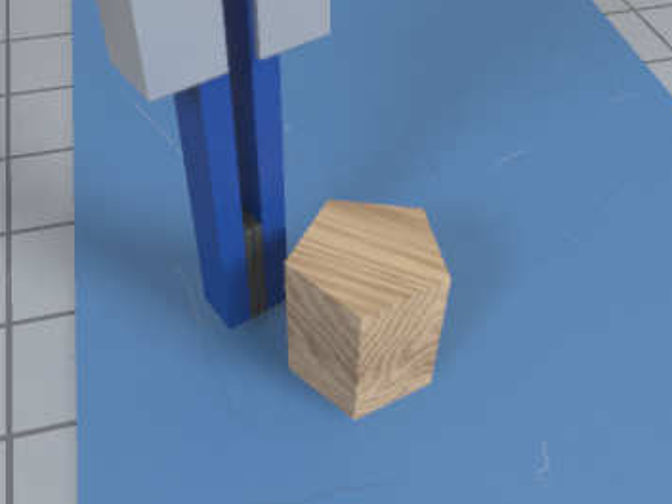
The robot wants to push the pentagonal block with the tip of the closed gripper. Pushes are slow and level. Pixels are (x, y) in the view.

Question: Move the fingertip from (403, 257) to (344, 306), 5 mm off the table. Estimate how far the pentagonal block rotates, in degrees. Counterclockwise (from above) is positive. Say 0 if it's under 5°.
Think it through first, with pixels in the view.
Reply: In the view, it goes mostly left.
The center of mass is at (365, 308). Projected to the push's height, it's at (362, 345).
The push's line passes above the center of mass.
Pushing left, above the center of mass, turns it counterclockwise.
Answer: 34
